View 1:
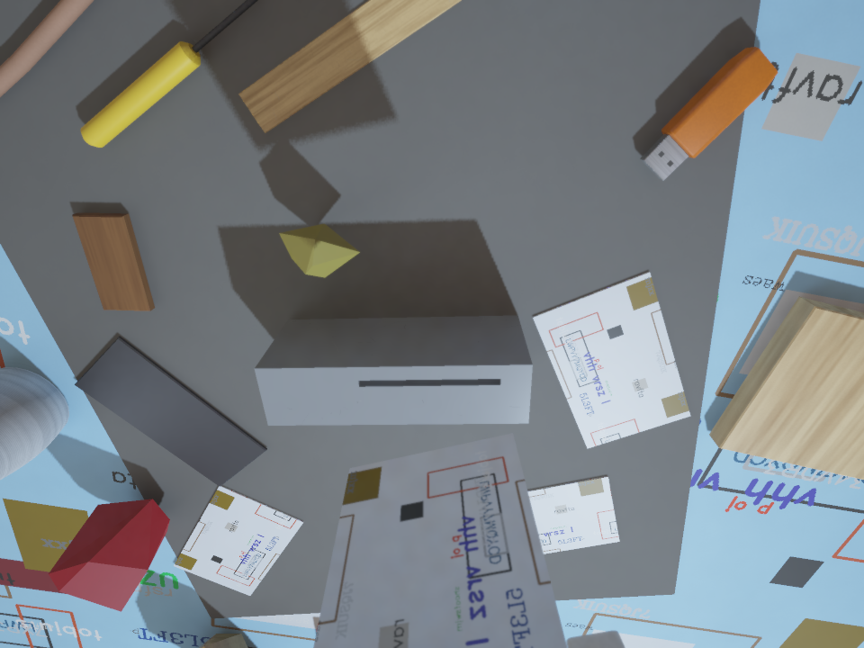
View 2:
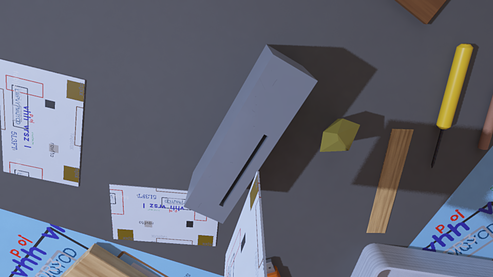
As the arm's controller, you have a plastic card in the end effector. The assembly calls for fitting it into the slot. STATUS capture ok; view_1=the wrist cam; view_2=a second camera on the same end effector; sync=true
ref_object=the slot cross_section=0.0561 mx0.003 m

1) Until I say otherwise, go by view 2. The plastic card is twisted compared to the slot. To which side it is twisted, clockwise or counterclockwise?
Counterclockwise
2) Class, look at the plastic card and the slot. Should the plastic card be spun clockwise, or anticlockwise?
clockwise
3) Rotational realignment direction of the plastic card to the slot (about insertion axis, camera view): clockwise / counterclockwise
clockwise
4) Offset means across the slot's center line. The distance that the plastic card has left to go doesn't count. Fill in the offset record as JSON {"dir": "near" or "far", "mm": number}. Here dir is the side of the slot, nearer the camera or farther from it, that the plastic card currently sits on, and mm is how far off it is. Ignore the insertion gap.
{"dir": "far", "mm": 2}
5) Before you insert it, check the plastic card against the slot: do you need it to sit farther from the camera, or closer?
Closer
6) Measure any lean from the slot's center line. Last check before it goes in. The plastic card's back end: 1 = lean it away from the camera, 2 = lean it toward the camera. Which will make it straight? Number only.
2
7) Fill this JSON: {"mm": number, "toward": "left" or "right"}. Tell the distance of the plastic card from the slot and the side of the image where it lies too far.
{"mm": 1, "toward": "left"}
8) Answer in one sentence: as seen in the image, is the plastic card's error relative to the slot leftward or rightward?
Its error is leftward.
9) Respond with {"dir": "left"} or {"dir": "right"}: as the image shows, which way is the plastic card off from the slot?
{"dir": "left"}
